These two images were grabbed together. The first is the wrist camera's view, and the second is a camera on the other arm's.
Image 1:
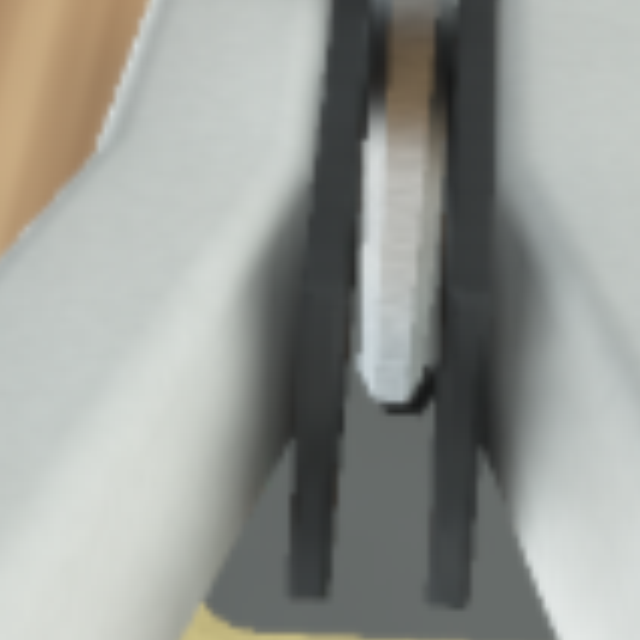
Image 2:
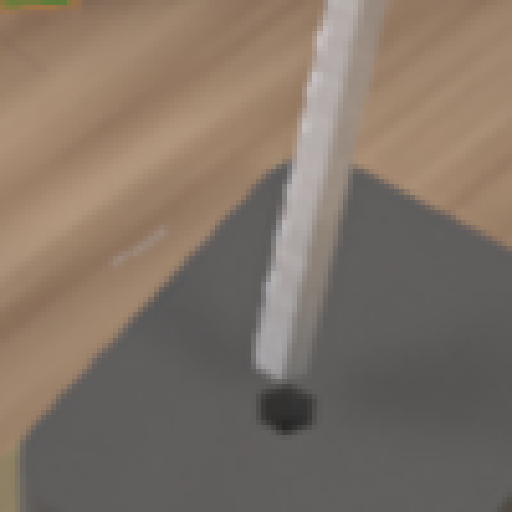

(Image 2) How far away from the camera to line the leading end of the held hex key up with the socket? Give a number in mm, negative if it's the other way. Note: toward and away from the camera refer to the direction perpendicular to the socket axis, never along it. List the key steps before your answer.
Tip at (281, 362), socket at (287, 409)
Gap along the axis ≈ 3.8 mm
Pushed straight in, it lands at (277, 399)
Its miss has a component of 8.9 px farther from the camera
Scale that way ≈ 12.24 px/mm
Offset = 8.9 / 12.24 = 0.7 mm
Final answer: -0.7
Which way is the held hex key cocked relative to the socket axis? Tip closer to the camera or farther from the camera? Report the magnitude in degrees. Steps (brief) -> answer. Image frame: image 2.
If it were straight, the held hex key would be seen about 39° from end-on
It's seen about 49° from end-on
Its top leans 49 - 39 = 10° farther from the camera, so its tip points closer to the camera
Final answer: 10° closer
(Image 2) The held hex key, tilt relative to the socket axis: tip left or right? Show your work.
Tip at (281, 362)
20 mm back along its center line: (332, 118)
If it were straight, that would be at (302, 152)
The difference has a component of 27.0 px right
At about 16.54 px/mm, that's 27.0 / 16.54 = 1.6 mm
Its top leans asin(1.6 / 20) = 5° that way, so its tip points left
Final answer: Left
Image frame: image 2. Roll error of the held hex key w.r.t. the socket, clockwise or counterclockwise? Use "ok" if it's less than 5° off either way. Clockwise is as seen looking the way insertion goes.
ok
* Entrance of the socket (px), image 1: (406, 384)
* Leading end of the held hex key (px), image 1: (391, 374)
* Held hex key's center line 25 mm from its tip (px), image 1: (398, 260)
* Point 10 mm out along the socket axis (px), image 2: (297, 310)
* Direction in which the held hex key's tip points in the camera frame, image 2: [-0.17, 0.80, 0.57]
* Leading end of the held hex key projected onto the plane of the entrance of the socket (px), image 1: (390, 378)
